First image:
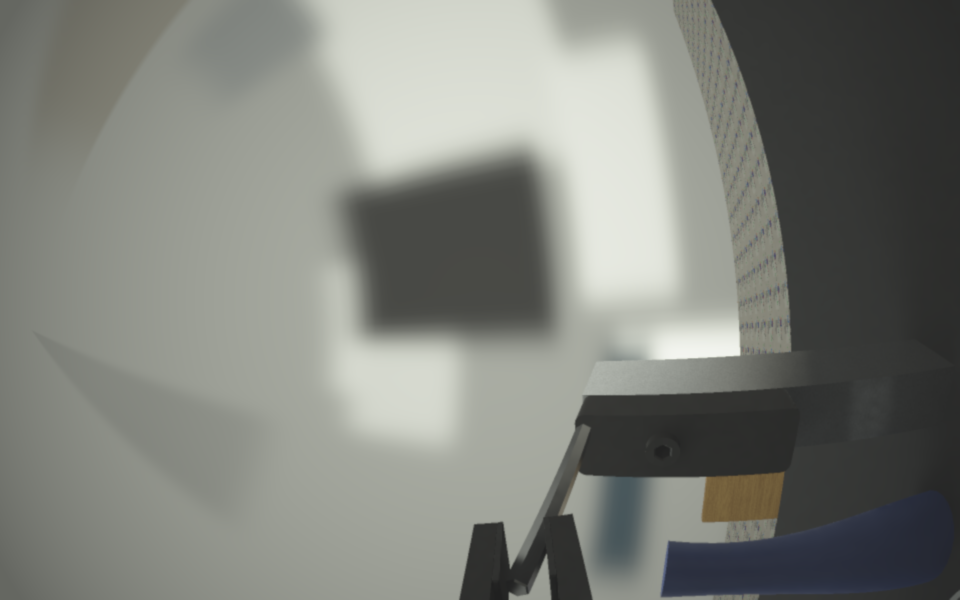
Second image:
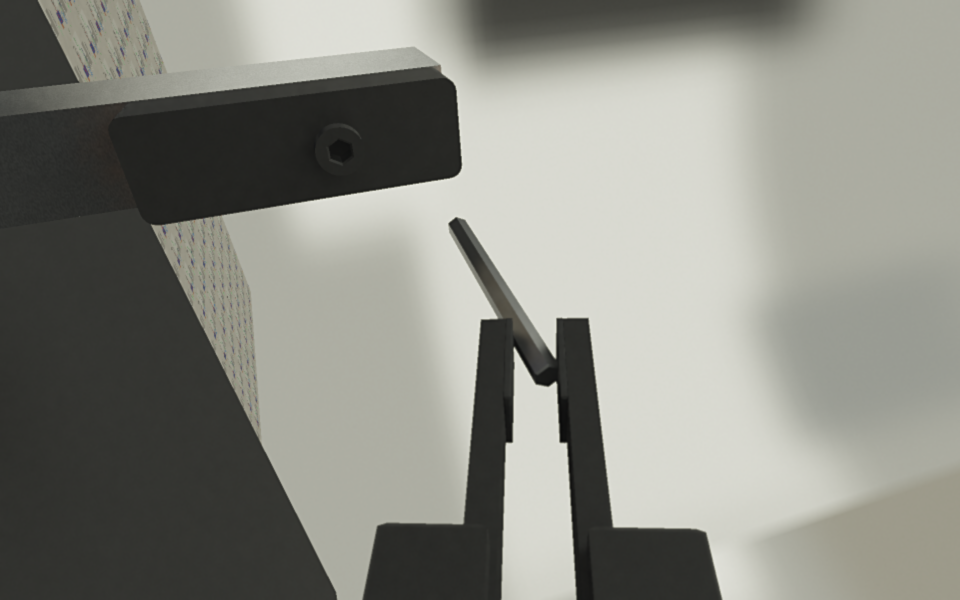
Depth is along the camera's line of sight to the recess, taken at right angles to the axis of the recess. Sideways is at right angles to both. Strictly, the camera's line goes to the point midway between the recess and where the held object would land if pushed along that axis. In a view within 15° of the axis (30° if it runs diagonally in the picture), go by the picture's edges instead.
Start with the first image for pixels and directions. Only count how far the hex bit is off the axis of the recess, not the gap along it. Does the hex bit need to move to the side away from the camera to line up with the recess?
Yes

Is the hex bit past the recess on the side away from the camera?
No

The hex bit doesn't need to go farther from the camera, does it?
Yes, it does.

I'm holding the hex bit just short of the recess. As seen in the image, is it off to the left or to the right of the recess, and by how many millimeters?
To the left, 30.2 mm

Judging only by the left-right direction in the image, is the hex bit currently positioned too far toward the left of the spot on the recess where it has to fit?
Yes
